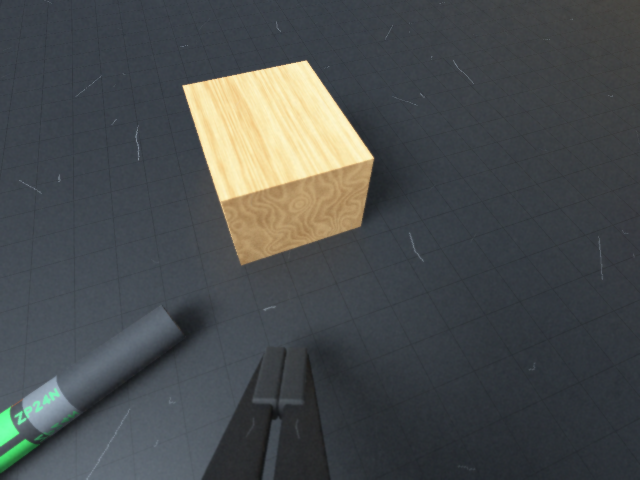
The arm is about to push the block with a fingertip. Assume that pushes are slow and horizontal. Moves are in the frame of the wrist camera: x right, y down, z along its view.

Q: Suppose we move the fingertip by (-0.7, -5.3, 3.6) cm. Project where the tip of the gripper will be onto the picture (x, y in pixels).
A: (277, 214)

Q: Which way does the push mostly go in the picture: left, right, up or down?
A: up

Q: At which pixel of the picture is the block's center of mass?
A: (275, 158)

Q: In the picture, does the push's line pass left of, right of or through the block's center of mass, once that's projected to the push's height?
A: Through it

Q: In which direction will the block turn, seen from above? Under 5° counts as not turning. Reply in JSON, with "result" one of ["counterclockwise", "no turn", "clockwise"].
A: {"result": "no turn"}
